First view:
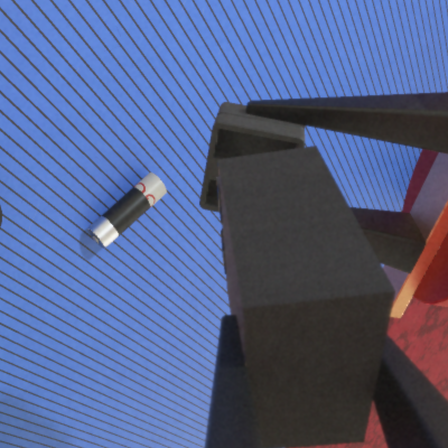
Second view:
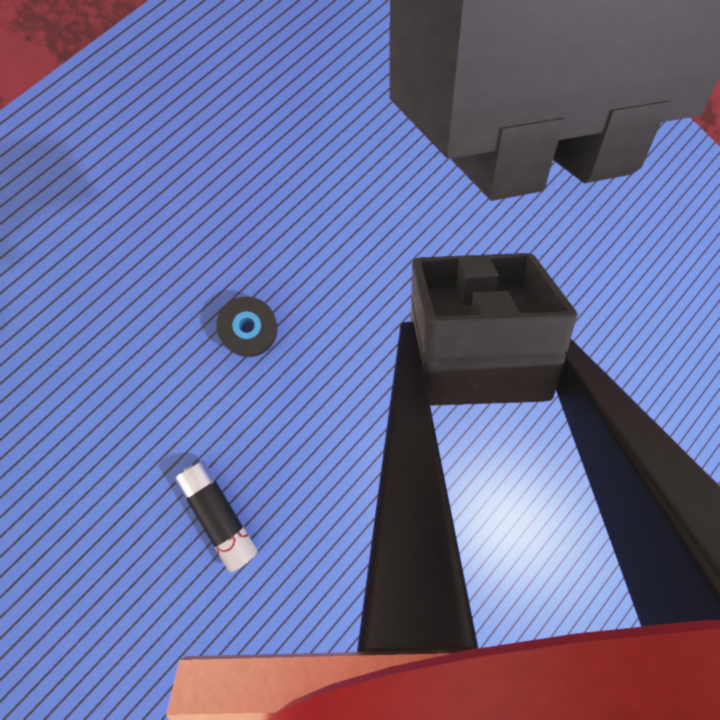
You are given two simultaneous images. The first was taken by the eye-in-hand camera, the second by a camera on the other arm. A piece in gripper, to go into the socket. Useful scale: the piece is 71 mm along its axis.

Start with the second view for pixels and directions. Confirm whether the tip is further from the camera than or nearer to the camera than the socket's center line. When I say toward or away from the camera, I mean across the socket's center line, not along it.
nearer

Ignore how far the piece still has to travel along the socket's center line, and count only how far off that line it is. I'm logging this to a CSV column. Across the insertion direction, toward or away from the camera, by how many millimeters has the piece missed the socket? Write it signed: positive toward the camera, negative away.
5.1

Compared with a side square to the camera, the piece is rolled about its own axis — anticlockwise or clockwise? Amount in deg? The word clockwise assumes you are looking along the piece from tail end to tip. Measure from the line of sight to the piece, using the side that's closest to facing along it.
anticlockwise, 35 degrees

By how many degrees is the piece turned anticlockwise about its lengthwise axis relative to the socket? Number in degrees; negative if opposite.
15

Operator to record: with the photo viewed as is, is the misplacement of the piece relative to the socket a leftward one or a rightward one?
Rightward

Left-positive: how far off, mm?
-3.2 mm

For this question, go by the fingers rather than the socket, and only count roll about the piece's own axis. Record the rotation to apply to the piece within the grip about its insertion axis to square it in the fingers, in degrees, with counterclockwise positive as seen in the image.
-7°

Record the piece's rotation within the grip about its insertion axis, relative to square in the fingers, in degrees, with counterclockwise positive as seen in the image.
+7°

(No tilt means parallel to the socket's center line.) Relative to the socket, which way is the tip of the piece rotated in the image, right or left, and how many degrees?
Left, 3 degrees

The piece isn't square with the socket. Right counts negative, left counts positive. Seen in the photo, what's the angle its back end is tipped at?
-3°

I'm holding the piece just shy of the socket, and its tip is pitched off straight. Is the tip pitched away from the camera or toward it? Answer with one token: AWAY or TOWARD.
AWAY
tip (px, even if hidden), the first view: (263, 211)
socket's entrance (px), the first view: (249, 176)
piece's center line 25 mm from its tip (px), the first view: (276, 257)
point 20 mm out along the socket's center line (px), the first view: (244, 201)
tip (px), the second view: (523, 155)
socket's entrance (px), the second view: (486, 282)
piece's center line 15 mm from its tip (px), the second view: (546, 53)
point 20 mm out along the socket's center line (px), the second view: (499, 189)
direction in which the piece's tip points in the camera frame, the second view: [0.04, 0.67, 0.74]
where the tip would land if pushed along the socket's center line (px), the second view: (500, 295)
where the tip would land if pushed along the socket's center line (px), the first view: (267, 174)

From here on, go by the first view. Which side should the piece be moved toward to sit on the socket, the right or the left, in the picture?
left

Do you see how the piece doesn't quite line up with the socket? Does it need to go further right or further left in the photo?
It needs to go further left.
